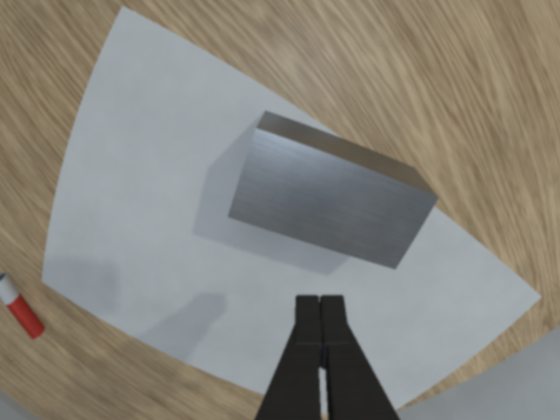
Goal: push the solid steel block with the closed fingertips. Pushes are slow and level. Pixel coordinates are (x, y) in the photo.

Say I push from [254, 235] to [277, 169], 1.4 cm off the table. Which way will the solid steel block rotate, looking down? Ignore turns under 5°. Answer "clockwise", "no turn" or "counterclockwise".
clockwise
